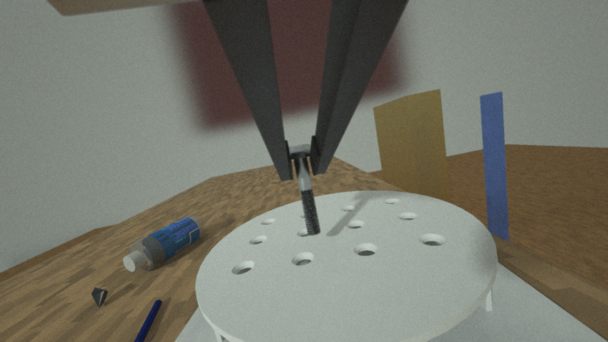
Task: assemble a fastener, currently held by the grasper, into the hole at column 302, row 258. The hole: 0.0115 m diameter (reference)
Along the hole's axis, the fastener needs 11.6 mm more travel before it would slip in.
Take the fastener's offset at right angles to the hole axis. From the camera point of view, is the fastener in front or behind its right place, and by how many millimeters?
Behind, 8.7 mm
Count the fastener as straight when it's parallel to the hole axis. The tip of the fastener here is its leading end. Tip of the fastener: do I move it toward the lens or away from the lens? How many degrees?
Away from the lens, 8°
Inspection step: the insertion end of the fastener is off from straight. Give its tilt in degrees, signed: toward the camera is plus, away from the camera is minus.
8°
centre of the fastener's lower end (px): (314, 233)
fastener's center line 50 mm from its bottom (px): (301, 163)
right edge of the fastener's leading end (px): (320, 232)
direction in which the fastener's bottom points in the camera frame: [0.18, 0.98, 0.03]
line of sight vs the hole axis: 60°
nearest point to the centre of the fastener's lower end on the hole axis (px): (299, 242)
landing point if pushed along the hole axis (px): (317, 248)
